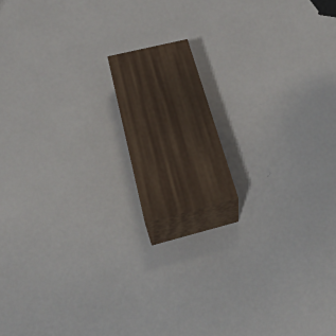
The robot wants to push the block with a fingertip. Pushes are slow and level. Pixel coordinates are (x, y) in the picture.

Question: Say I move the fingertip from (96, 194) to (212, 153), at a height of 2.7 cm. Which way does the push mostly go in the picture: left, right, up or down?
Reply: right

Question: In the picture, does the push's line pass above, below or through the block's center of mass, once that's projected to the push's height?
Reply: Below it

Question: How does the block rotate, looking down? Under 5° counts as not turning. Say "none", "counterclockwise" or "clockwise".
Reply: counterclockwise
